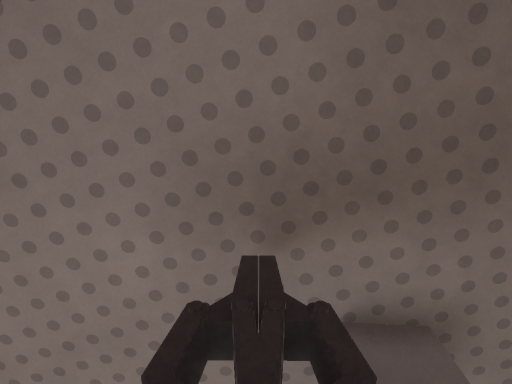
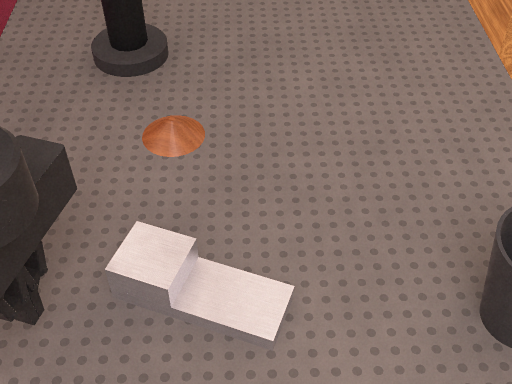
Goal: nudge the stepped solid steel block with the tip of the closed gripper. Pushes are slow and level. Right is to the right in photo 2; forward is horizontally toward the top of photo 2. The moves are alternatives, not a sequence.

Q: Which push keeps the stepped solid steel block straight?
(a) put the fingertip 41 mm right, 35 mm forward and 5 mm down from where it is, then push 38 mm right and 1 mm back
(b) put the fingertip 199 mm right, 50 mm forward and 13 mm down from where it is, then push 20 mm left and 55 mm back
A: (a)
